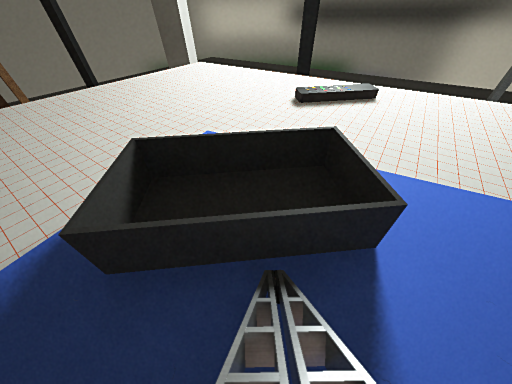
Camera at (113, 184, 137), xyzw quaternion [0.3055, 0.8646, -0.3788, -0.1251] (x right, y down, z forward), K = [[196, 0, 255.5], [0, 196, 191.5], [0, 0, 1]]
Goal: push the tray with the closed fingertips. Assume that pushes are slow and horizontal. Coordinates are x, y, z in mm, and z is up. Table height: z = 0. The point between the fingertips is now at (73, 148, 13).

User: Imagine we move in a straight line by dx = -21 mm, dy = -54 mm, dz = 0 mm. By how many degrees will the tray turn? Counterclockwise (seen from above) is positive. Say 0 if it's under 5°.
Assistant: 0

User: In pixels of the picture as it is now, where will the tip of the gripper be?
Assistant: (248, 212)

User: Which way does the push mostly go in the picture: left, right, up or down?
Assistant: up

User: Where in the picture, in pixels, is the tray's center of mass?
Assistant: (241, 193)

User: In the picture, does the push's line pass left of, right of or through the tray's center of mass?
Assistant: Through it

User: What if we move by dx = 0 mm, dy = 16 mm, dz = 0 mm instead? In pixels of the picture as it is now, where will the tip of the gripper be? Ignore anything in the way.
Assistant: (292, 300)
